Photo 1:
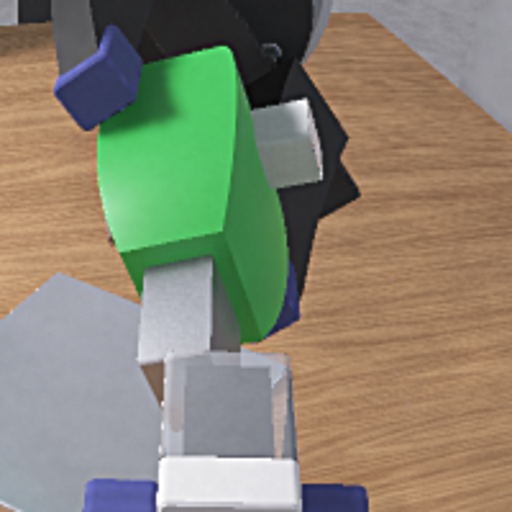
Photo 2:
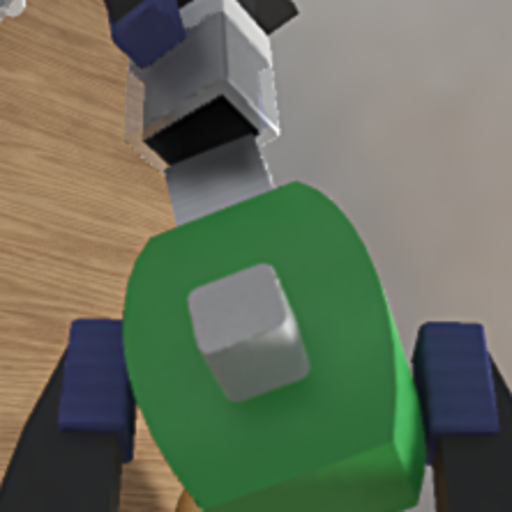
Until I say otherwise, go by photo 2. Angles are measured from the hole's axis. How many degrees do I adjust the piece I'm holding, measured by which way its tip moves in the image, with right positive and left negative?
8.0°

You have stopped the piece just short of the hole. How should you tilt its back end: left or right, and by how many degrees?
Left, 8.0°

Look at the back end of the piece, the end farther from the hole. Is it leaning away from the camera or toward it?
Toward it

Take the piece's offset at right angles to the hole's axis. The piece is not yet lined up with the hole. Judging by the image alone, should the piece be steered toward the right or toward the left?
Toward the left

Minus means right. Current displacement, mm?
-2.4 mm

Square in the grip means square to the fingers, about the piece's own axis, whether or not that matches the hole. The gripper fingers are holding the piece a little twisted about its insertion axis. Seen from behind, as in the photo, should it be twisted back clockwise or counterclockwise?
Clockwise

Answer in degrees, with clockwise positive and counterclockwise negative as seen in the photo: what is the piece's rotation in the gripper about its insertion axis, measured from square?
-18.9°

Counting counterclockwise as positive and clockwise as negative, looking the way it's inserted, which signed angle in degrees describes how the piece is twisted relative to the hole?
-17.3°

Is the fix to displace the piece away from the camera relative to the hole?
No

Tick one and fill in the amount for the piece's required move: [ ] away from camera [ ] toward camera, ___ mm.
Toward camera, 3.9 mm
